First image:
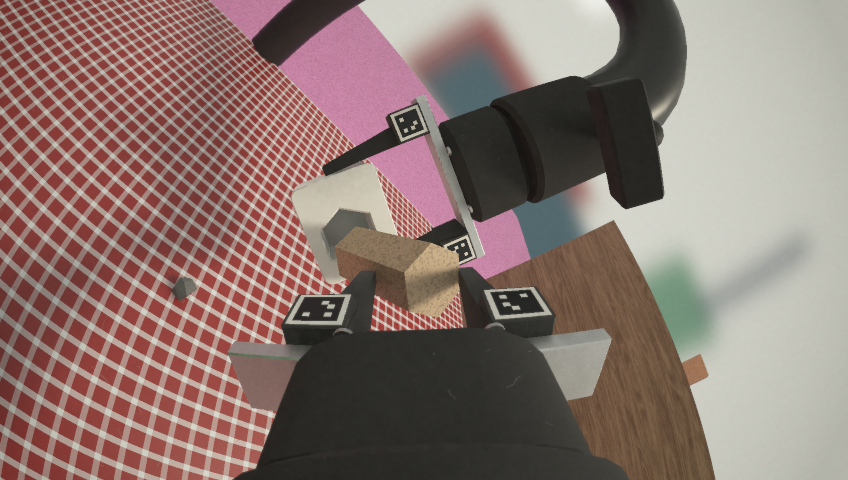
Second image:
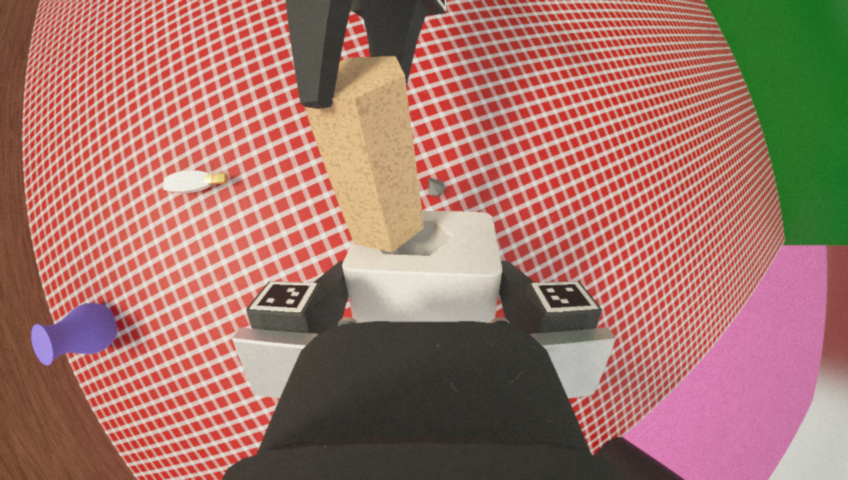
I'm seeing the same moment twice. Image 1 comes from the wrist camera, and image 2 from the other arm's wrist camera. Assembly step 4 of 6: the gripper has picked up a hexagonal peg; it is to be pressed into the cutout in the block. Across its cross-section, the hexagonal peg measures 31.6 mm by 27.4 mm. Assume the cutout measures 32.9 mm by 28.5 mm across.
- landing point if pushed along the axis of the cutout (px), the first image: (358, 251)
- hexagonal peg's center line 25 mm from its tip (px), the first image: (384, 263)
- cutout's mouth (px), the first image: (349, 236)
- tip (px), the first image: (359, 254)
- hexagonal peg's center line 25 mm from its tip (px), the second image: (374, 173)
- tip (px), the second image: (386, 221)

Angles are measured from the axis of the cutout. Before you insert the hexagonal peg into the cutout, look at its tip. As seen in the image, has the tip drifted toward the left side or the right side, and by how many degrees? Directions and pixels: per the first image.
The left side, 21 degrees

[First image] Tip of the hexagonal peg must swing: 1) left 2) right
2
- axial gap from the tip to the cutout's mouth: 6.5 mm

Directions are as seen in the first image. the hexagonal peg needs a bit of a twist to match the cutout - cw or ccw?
ccw

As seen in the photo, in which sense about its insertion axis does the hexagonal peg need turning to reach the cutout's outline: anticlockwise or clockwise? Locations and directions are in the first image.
anticlockwise
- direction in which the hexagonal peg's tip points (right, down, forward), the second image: [0.08, 0.61, 0.79]

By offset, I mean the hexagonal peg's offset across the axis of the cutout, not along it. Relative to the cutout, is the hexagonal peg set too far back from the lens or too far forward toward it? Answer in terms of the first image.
Too far back from the lens, 9.6 mm.
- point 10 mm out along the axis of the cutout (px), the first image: (351, 241)
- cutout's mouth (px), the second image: (410, 234)
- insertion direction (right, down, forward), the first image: [-0.31, -0.25, 0.92]
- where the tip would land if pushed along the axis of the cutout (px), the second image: (387, 235)
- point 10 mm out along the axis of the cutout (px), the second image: (410, 212)
